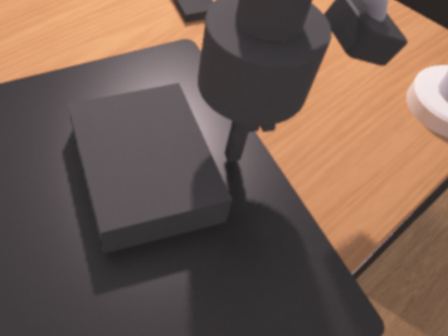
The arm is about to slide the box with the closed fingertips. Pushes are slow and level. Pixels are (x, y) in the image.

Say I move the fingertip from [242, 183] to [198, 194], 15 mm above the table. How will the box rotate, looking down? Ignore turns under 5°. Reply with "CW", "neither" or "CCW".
CW
